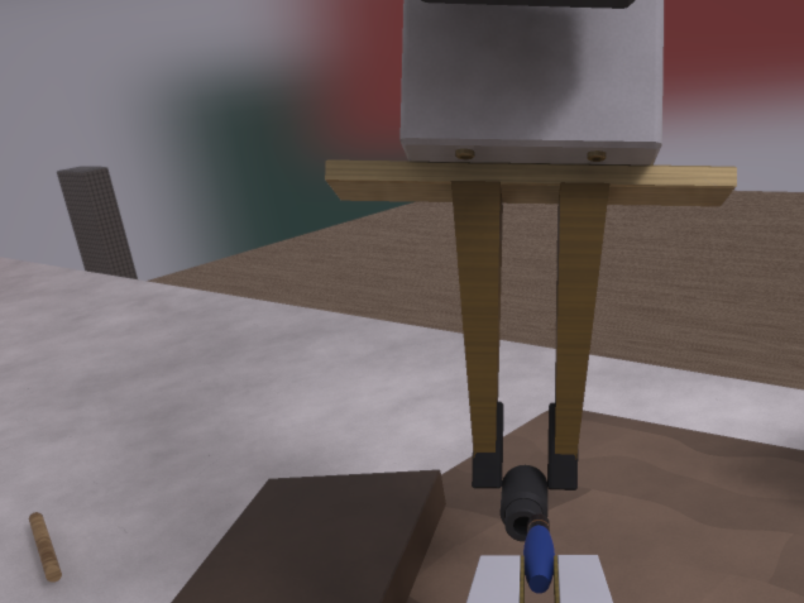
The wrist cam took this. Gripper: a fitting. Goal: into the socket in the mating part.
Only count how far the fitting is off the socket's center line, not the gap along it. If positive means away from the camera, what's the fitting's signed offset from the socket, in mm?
-14.2 mm
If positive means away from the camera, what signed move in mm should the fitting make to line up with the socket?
+14.2 mm
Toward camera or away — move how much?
14.2 mm away from the camera.
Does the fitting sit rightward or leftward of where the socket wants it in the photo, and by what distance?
Rightward, 3.6 mm
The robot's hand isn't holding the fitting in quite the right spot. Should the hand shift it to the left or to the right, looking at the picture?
It should shift it to the left.
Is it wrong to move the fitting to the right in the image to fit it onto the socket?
Yes
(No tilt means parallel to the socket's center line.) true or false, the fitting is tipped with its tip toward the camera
false
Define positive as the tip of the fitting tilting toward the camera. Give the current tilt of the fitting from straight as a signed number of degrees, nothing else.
-2.9
